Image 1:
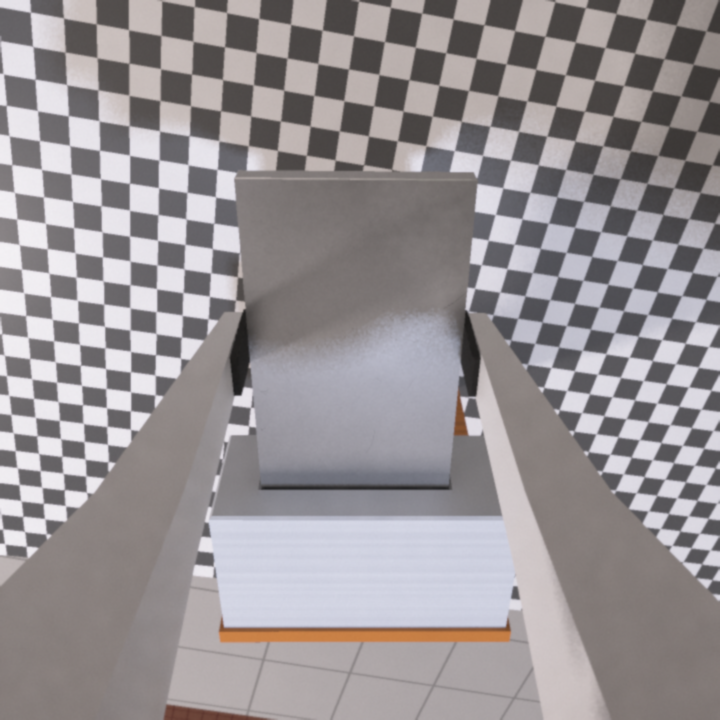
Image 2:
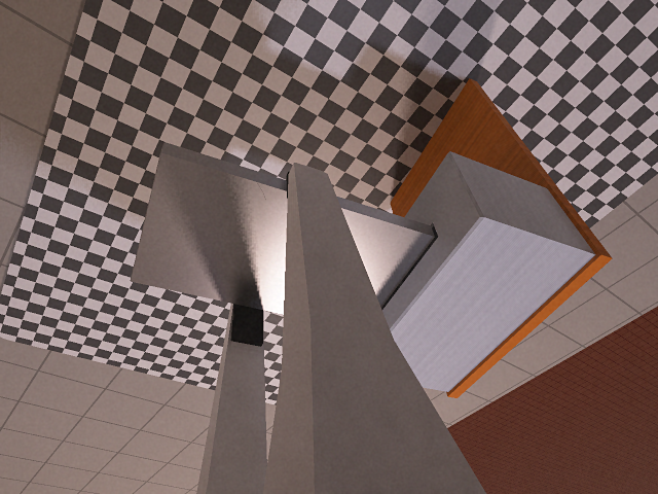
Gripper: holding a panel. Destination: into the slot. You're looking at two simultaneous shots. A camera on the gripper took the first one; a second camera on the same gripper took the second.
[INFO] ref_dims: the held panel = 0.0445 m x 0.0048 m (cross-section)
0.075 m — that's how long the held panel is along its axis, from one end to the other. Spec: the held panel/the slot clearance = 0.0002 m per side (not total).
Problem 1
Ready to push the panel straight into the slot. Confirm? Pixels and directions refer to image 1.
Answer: Yes. It's lined up and straight, so guide it straight in.
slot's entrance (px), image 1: x=355, y=480
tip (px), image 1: x=355, y=480
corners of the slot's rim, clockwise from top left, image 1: x=263, y=473, x=447, y=473, x=449, y=488, x=260, y=488
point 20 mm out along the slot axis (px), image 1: x=355, y=413
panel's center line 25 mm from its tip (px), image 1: x=355, y=394
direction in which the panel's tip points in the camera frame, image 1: [-0.01, 0.85, 0.53]
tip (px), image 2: x=395, y=282
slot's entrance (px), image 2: x=395, y=282
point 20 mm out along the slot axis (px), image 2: x=337, y=267
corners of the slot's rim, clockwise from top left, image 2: x=432, y=224, x=436, y=236, x=364, y=332, x=362, y=320
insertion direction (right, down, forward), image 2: [0.91, 0.25, 0.33]
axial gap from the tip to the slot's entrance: 0.1 mm
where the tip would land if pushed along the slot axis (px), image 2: x=395, y=282
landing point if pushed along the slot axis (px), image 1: x=355, y=480

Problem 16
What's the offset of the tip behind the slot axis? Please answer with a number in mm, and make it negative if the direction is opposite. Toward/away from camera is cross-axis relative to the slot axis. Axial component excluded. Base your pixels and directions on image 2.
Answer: 0.1
